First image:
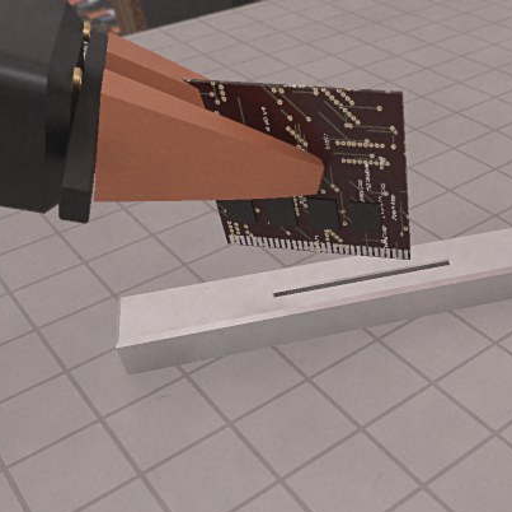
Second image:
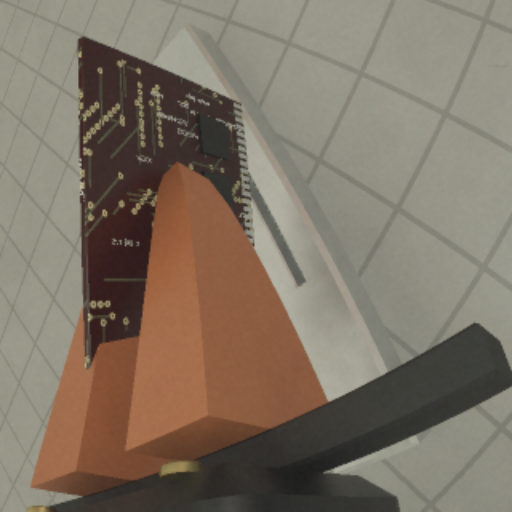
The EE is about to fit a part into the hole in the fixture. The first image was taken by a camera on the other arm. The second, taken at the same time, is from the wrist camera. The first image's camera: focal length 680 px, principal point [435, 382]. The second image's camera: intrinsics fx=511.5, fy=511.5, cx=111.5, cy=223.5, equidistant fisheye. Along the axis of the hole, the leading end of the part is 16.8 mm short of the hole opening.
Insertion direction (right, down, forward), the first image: [0.01, 0.71, 0.71]
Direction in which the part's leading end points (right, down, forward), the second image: [0.74, 0.08, 0.67]
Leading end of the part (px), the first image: [318, 250]

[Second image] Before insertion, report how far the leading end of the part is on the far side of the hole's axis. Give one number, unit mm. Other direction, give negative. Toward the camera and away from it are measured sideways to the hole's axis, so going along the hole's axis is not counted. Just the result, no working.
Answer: -13

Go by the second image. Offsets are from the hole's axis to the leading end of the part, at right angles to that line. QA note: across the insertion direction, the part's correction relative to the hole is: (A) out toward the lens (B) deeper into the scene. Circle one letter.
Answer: B
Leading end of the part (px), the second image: [250, 219]
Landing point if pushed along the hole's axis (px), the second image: [283, 224]
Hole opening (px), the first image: [363, 277]
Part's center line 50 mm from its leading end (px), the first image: [293, 104]
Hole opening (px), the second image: [251, 189]
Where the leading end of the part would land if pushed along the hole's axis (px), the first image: [324, 290]

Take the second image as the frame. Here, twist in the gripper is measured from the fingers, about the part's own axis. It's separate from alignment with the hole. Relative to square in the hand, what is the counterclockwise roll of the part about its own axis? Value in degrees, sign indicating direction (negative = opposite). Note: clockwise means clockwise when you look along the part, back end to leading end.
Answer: -26

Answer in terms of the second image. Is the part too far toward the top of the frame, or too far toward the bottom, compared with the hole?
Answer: Too far toward the bottom
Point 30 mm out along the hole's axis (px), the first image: [355, 203]
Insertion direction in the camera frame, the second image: [0.76, 0.07, 0.64]

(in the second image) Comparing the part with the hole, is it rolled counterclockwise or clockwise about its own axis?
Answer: Clockwise

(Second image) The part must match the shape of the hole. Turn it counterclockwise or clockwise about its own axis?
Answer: Counterclockwise
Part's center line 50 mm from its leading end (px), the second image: [104, 195]

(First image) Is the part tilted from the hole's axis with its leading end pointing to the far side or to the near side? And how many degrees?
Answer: Far side, 2°

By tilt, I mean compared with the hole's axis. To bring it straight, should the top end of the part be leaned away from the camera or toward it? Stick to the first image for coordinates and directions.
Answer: Lean it 2 degrees away from the camera.
